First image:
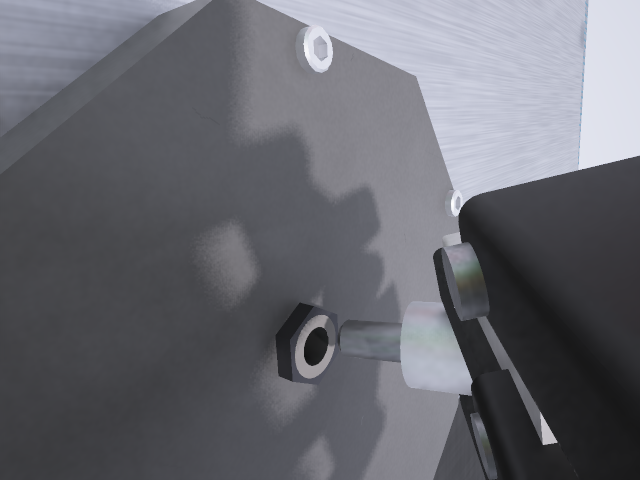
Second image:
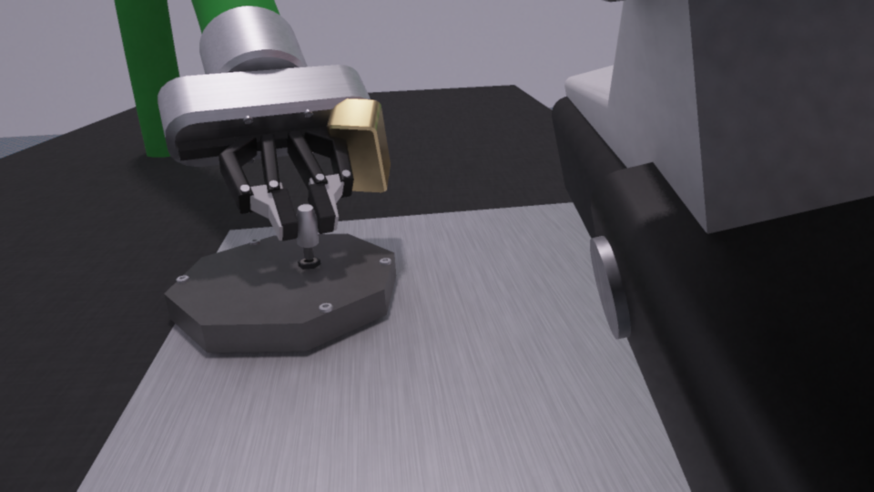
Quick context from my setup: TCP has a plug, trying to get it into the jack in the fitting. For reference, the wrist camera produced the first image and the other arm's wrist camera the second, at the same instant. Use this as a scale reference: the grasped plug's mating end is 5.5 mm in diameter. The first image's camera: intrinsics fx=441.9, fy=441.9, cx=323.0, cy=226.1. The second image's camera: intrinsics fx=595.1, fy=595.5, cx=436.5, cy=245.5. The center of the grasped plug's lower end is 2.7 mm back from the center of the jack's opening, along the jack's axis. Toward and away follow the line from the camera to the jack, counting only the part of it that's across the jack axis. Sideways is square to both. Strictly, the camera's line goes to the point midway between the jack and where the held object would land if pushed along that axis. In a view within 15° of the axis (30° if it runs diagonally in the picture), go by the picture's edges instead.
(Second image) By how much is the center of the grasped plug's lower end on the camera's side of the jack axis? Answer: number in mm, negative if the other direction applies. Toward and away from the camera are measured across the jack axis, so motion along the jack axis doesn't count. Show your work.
The second image: tip at (309, 258), jack at (308, 260)
The first image: tip at (342, 337), jack at (316, 346)
Let g be the gap along the axis, d the offset away from the second image's camera, and s the offset to the right in the second image
s ≈ 0.3 mm
In the second image it looks 1.3 mm out along the axis: 0.92 g + 0.38 d = 1.3
In the first image it looks 3.5 mm out along the axis: 0.81 g - 0.44 d - 0.39 s = 3.5
Solving: g = 2.7 mm, d = -3.2 mm
=> 3.2

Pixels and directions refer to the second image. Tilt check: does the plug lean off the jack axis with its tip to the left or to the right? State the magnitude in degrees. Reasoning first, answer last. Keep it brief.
Tip at (309, 258)
30 mm back along its center line: (305, 212)
If it were straight, that would be at (302, 207)
The difference has a component of 2.7 px to the right
At about 1.88 px/mm, that's 2.7 / 1.88 = 1.4 mm
Its back end leans asin(1.4 / 30) = 3° that way, so its tip points to the left
=> 3 degrees left

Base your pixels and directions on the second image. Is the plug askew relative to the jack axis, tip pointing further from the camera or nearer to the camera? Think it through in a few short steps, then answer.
Tip at (309, 258)
30 mm back along its center line: (305, 212)
If it were straight, that would be at (302, 207)
The difference has a component of 3.6 px nearer to the camera
At about 0.56 px/mm, that's 3.6 / 0.56 = 6.4 mm
Its back end leans asin(6.4 / 30) = 12° that way, so its tip points further from the camera
=> Further
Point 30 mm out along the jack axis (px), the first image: (527, 413)
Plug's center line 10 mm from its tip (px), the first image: (406, 343)
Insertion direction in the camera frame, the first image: [-0.78, -0.08, 0.62]
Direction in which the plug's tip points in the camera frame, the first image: [-0.88, 0.04, 0.47]
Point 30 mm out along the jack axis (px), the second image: (302, 210)
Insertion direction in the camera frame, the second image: [0.04, 0.93, 0.38]
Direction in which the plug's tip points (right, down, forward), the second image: [-0.06, 0.83, 0.55]
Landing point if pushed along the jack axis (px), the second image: (309, 262)
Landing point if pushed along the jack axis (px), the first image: (328, 333)
